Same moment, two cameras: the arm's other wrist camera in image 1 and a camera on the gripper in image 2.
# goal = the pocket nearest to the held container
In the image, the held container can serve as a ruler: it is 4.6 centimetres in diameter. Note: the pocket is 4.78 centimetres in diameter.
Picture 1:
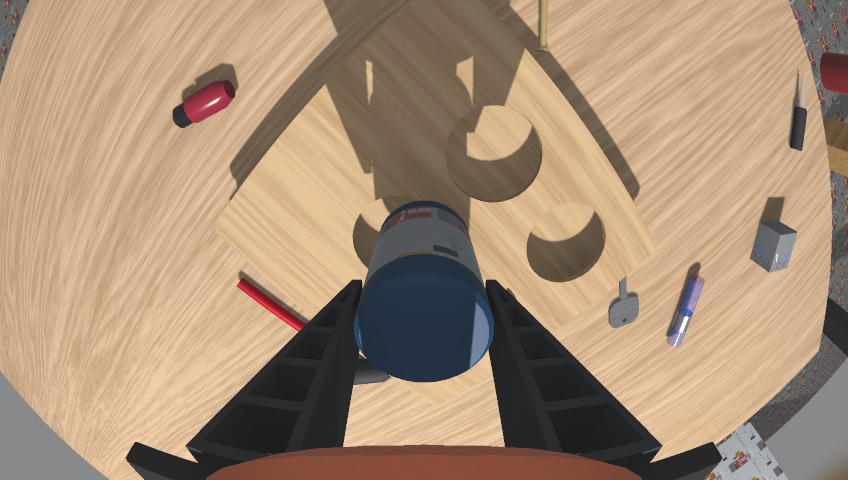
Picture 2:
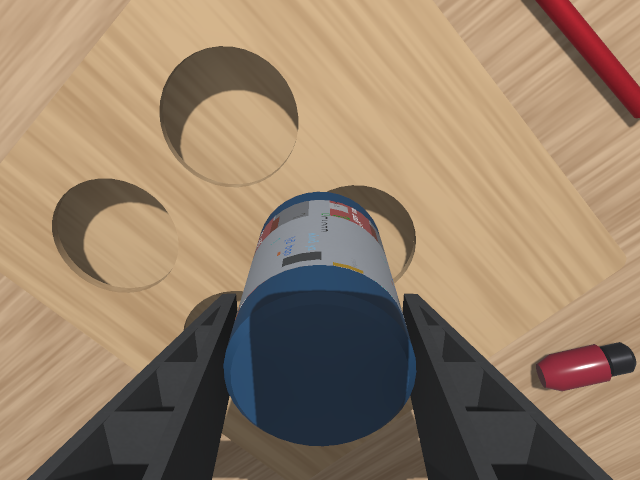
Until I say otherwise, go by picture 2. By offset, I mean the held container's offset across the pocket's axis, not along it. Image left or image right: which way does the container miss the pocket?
Image left
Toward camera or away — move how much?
1 mm away from the camera.
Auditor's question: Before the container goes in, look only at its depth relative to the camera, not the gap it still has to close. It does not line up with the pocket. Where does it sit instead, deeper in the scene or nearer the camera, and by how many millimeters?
Nearer the camera, 1 mm
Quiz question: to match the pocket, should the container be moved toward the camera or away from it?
Away from it
